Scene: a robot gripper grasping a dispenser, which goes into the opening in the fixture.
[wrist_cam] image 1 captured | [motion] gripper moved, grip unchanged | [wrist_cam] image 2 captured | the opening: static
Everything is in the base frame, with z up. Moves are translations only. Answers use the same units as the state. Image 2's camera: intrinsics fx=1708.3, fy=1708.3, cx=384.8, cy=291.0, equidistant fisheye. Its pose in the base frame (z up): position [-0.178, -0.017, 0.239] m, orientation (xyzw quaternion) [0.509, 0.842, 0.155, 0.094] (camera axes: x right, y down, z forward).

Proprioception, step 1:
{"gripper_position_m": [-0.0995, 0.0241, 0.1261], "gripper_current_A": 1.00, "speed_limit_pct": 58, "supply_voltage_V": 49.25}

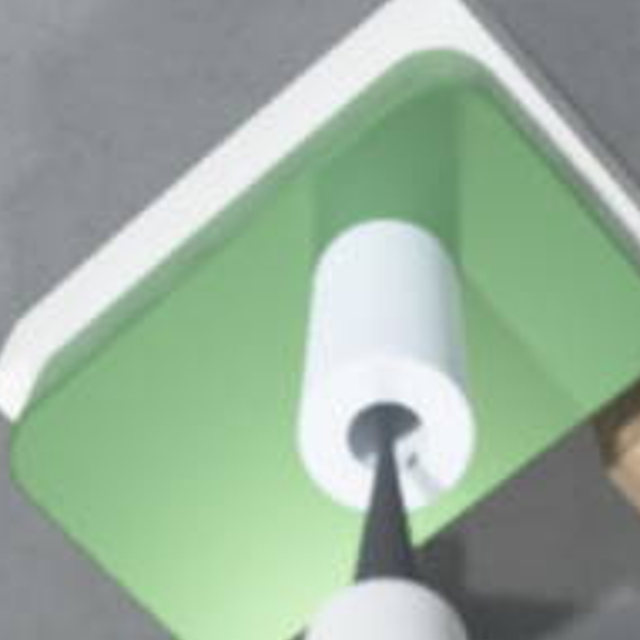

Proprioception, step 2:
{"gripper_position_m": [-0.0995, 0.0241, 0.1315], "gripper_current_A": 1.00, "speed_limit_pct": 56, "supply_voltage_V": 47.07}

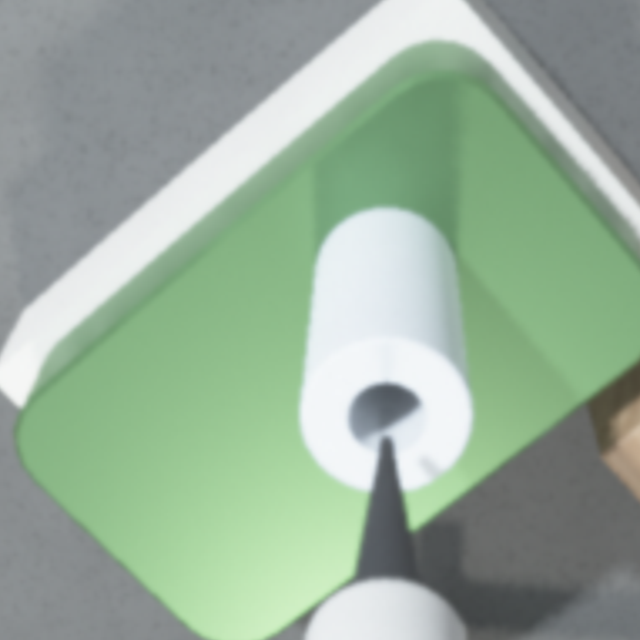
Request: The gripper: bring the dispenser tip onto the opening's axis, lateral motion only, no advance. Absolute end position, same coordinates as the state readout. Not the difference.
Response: [-0.0995, 0.0241, 0.1315]

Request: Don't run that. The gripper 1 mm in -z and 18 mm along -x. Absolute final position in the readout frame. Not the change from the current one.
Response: [-0.1175, 0.0241, 0.1305]
